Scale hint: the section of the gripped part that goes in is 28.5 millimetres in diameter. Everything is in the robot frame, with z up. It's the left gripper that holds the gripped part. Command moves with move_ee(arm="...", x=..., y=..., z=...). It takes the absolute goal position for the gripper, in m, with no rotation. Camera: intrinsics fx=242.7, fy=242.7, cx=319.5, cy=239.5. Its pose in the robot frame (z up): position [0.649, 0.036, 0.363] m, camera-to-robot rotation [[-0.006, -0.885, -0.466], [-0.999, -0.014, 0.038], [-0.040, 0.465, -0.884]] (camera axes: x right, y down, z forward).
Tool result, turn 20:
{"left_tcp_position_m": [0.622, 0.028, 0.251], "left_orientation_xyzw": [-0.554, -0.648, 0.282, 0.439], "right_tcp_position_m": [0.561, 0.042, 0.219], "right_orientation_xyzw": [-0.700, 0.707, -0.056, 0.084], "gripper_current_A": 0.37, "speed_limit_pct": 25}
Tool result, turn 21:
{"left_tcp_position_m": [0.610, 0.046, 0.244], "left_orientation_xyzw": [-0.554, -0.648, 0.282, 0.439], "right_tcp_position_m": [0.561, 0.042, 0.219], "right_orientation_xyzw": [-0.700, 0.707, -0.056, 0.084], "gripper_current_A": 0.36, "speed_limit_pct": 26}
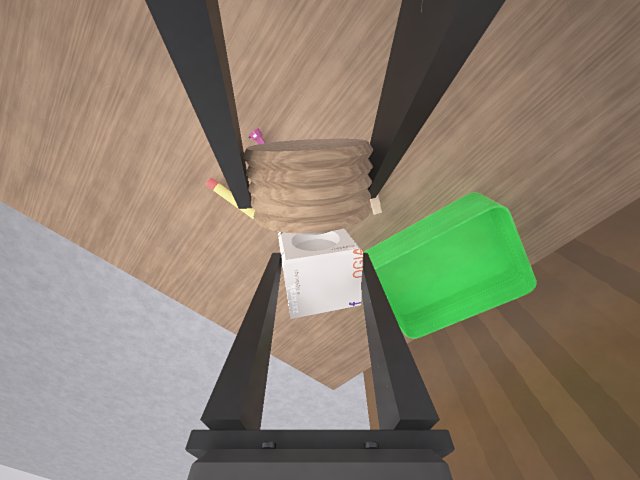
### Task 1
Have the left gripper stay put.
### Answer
move_ee(arm="left", x=0.610, y=0.046, z=0.244)
